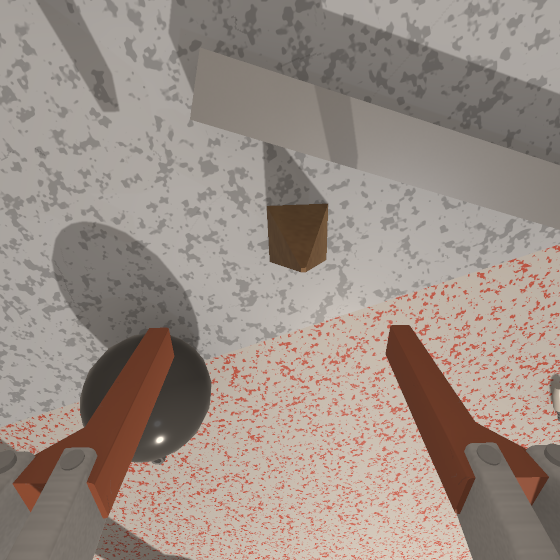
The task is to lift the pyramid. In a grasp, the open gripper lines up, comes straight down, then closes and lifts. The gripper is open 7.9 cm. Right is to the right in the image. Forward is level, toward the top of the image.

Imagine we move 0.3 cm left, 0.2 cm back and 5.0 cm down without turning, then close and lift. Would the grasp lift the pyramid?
No

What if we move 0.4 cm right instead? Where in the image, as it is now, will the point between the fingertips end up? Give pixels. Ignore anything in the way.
(290, 341)

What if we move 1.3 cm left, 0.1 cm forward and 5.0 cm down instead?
(253, 275)

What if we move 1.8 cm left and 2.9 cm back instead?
(236, 399)

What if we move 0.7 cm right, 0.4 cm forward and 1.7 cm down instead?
(296, 306)
